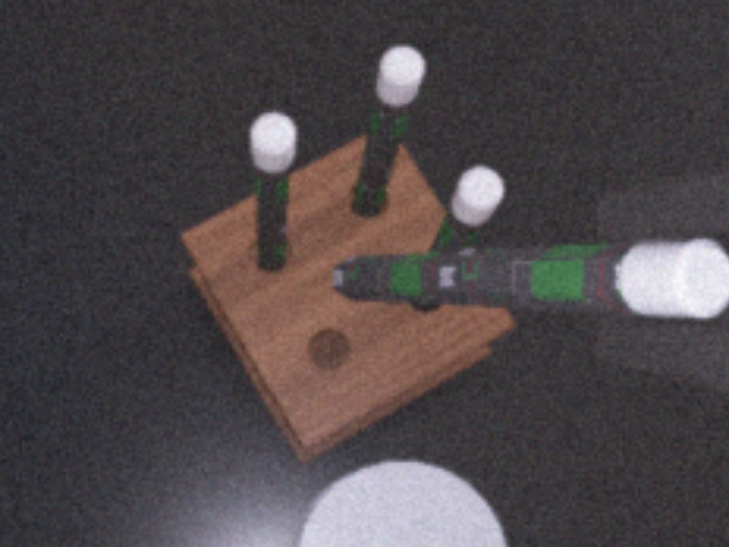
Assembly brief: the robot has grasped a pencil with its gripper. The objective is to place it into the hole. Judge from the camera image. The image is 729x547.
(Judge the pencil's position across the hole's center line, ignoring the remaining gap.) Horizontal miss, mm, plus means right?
-4.3 mm
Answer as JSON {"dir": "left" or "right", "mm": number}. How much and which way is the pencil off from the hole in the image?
{"dir": "left", "mm": 4.3}
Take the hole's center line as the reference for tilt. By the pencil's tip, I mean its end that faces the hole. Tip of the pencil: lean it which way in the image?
Right
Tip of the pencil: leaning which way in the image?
Left
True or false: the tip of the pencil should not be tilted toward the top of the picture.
True
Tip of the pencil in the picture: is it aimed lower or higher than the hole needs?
higher
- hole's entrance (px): (328, 349)
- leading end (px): (325, 278)
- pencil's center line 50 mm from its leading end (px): (424, 278)
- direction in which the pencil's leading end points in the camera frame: [-0.38, 0.00, 0.92]
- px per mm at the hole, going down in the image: 3.7
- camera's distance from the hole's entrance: 33.4 cm
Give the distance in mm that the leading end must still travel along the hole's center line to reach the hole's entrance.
Can't tell exactly when looking along the axis: roughly 66 to 101 mm. A look from the side would help.
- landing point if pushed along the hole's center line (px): (312, 350)
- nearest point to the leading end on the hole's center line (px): (346, 276)
